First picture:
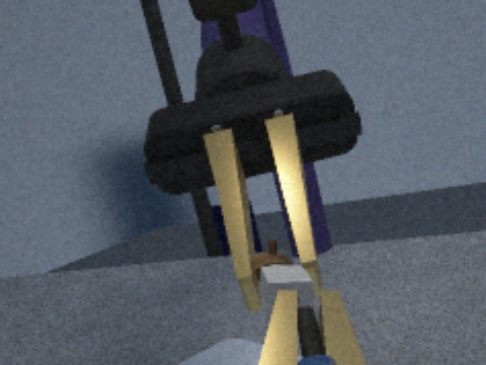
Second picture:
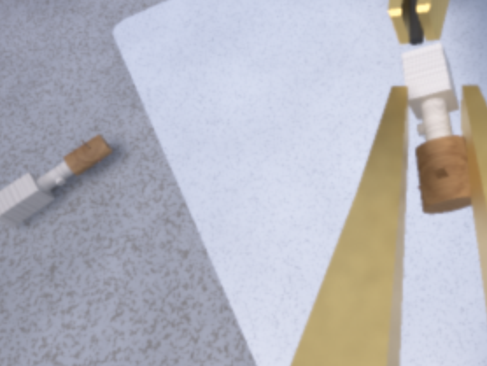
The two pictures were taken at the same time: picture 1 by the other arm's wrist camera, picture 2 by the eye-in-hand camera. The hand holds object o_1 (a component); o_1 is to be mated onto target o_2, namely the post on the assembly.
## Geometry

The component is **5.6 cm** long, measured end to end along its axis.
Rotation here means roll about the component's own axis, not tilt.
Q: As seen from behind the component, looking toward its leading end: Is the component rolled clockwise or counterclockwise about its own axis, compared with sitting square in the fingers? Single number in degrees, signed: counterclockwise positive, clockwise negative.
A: 15
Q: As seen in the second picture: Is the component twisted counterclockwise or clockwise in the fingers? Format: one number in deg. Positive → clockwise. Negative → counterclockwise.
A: -15
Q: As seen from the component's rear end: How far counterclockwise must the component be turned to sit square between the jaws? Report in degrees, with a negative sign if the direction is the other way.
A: -15
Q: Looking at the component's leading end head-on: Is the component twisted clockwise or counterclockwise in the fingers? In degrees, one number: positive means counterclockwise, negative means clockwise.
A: -15
